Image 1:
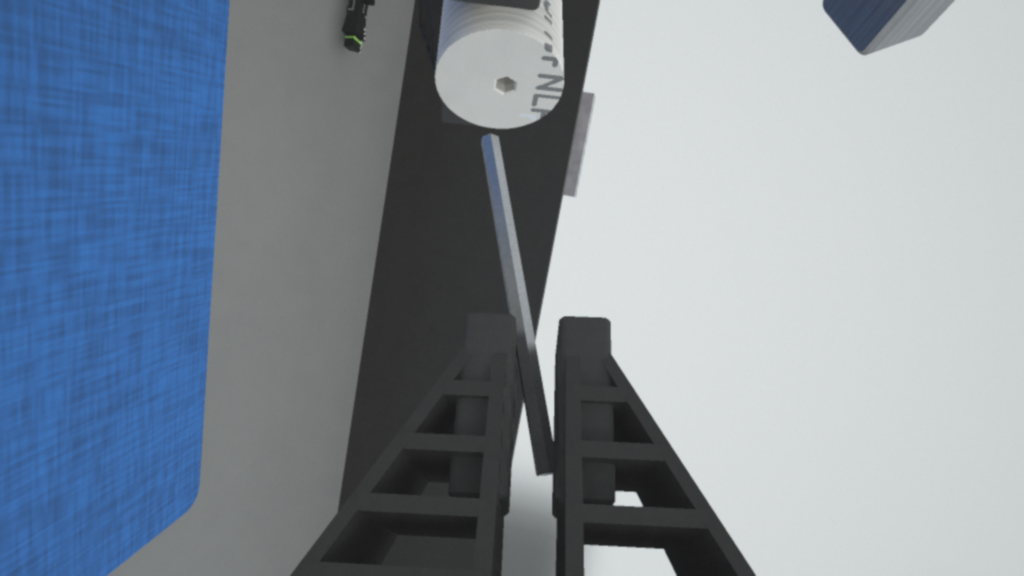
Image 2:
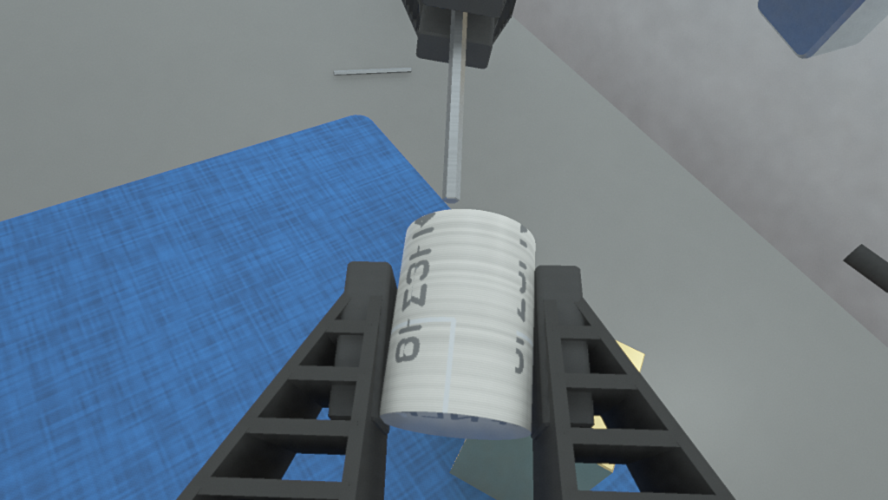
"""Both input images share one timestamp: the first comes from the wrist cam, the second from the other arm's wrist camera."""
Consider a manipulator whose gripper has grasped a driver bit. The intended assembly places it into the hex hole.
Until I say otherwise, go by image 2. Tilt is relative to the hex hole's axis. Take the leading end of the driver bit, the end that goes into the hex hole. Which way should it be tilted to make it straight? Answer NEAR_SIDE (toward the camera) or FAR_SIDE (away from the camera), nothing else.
NEAR_SIDE

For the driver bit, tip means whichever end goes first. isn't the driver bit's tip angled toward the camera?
no

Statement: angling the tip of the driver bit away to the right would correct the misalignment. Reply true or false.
false

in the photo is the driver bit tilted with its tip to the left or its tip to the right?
right

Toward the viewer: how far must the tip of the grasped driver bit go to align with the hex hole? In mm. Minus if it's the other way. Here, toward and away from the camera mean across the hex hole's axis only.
2.7

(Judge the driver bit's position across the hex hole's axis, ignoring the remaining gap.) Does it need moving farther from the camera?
No.

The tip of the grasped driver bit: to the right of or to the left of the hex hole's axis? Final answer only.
Left

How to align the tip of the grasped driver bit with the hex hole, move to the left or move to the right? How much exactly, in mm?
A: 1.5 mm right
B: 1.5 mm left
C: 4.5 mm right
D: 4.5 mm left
C

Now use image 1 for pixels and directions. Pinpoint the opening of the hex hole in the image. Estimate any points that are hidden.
[505, 86]

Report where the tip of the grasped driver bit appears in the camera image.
[489, 138]

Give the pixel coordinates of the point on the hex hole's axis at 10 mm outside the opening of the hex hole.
[504, 121]

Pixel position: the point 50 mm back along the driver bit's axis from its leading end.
[529, 368]

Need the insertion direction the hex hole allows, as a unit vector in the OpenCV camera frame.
[0.02, -0.88, 0.47]

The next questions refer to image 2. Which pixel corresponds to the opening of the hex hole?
[468, 239]

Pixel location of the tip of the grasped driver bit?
[450, 200]

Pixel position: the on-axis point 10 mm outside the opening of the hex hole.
[471, 199]

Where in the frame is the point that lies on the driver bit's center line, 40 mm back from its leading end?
[457, 46]

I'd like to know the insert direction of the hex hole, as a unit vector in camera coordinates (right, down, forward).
[-0.10, 0.89, -0.45]

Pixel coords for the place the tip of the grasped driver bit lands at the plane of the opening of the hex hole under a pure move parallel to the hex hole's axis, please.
[446, 243]

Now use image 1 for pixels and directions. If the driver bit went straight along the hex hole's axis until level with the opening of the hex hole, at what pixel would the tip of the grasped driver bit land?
[491, 100]
